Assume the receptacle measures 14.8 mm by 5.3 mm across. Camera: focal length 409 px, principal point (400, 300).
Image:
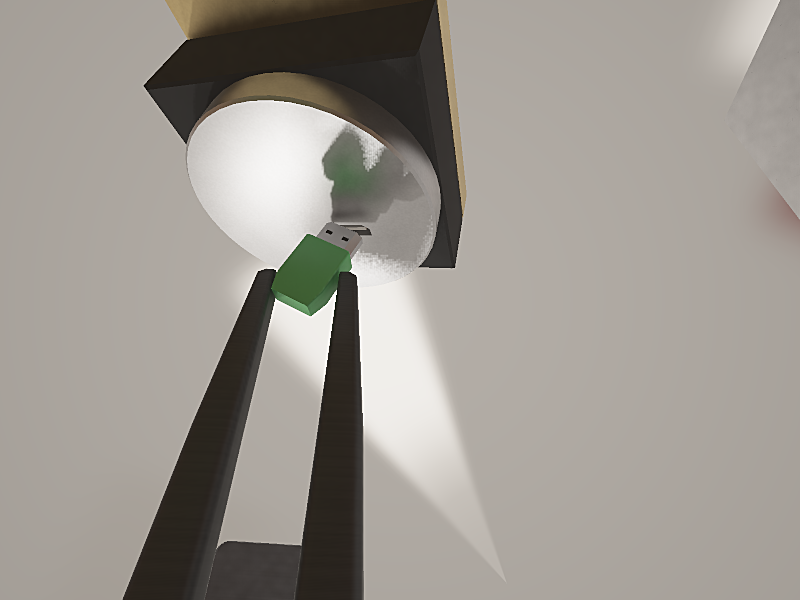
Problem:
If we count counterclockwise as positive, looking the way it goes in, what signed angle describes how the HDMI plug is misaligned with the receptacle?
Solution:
-13°
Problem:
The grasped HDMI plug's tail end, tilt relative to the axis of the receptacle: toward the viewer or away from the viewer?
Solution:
Away
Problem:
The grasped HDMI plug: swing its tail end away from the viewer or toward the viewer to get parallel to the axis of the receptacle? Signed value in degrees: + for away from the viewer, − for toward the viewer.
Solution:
-8
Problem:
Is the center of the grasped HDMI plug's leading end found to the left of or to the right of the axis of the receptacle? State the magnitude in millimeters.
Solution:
Left, 2 mm
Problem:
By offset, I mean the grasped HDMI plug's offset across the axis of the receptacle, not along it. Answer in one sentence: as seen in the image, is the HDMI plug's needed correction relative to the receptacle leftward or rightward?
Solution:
Its needed correction is rightward.
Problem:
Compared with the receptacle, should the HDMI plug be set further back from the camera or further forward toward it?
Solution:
Further back
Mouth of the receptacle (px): (350, 230)
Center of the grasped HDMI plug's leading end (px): (344, 230)
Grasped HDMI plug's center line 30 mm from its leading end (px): (293, 299)
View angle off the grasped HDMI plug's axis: 61°
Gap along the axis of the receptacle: 4 mm
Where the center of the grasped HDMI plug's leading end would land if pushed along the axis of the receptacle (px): (347, 223)
